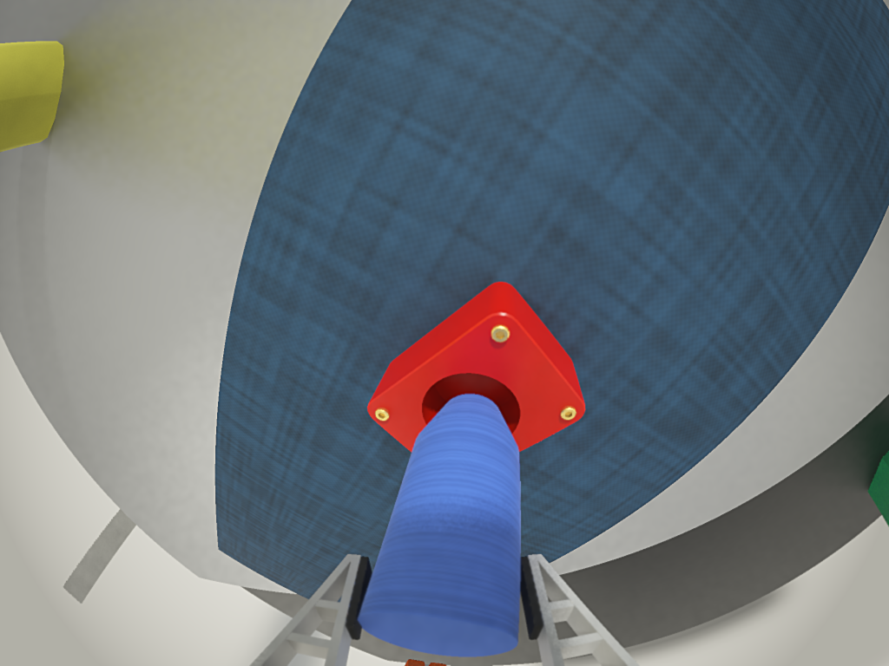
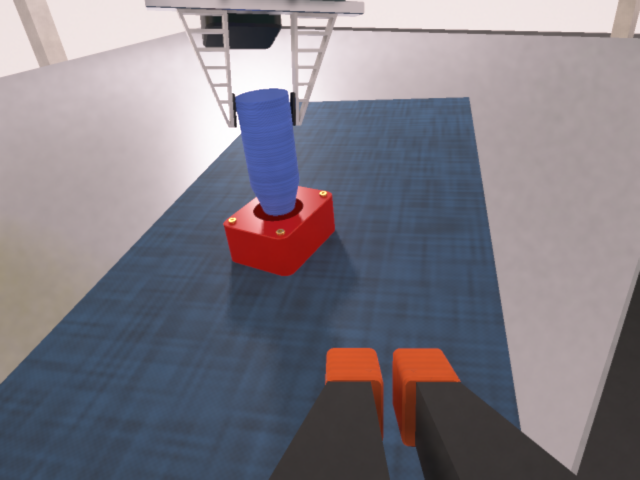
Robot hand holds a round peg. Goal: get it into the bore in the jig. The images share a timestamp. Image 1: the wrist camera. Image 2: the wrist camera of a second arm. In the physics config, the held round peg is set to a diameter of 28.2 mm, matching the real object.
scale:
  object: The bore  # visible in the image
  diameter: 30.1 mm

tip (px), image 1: x=471, y=418
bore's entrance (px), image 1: x=470, y=414
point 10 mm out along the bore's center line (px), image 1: x=467, y=436
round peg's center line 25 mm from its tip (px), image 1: x=462, y=479
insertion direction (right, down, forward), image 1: [0.15, -0.45, 0.88]
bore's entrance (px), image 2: x=278, y=208
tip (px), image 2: x=279, y=208
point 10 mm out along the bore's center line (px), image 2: x=275, y=193
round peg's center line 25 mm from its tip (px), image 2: x=273, y=168
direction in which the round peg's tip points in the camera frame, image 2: [0.10, 0.86, 0.51]
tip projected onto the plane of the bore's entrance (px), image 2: x=279, y=208
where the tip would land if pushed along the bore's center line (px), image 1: x=471, y=417

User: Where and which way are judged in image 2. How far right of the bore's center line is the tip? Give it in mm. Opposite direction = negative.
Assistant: 0.5

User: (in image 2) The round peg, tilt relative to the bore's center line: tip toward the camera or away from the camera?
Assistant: toward
